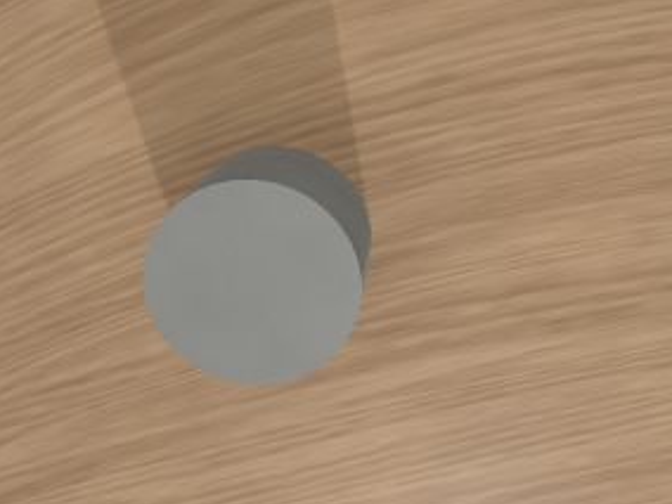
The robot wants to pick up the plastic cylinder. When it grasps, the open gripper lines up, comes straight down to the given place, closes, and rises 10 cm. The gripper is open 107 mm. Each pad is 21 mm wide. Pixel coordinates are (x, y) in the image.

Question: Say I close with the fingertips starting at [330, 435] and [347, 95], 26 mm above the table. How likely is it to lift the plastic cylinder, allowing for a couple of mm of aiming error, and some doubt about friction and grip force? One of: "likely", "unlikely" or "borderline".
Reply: borderline
